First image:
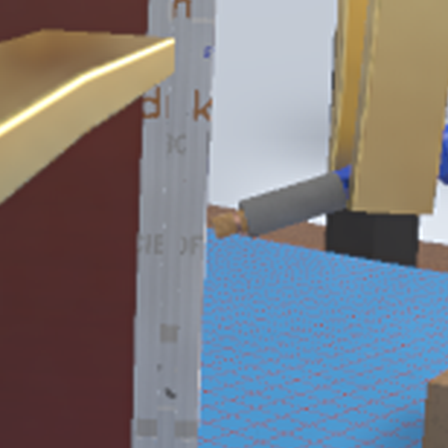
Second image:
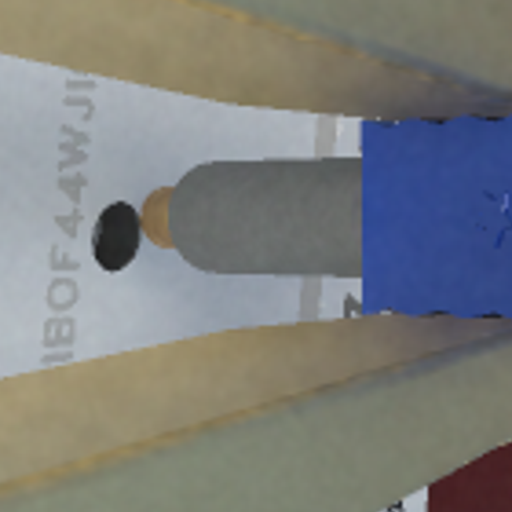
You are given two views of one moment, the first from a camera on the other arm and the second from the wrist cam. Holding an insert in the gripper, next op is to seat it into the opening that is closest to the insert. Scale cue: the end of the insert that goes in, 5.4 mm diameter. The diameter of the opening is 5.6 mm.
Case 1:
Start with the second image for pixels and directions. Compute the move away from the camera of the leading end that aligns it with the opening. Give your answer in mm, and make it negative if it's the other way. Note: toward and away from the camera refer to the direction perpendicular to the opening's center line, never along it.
-1.5

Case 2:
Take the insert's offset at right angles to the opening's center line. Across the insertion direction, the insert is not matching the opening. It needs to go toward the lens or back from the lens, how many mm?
Toward the lens, 1.5 mm.

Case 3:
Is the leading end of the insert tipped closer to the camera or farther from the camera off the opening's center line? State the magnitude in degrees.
farther, 19 degrees

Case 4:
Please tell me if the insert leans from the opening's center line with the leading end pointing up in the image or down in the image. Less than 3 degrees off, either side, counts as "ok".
down

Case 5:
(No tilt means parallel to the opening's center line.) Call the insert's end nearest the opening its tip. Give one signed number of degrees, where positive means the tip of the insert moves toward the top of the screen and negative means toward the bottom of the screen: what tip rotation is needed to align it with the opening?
5

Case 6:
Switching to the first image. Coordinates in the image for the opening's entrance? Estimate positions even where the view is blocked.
(199, 222)

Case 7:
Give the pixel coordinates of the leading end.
(214, 229)

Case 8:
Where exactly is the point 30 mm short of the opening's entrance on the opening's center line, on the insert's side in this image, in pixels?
(329, 226)

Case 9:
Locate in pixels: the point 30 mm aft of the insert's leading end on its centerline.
(334, 191)

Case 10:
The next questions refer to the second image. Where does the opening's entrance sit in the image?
(117, 236)

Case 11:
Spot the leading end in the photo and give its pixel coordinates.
(166, 217)

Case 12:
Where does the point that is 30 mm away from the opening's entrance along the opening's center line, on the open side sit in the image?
(417, 286)

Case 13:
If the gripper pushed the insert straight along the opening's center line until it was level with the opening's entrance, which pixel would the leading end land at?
(133, 212)

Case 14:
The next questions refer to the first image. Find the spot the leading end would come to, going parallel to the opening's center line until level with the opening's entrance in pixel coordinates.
(199, 228)
